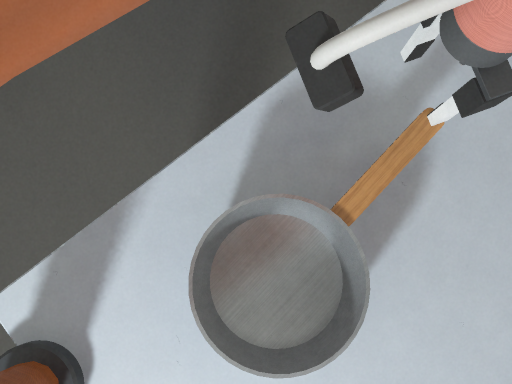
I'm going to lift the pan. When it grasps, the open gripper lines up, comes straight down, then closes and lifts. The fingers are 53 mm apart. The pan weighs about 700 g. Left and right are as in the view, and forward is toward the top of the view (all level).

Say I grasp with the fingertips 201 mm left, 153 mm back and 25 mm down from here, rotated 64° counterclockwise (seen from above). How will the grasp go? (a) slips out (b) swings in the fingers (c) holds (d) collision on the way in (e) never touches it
b
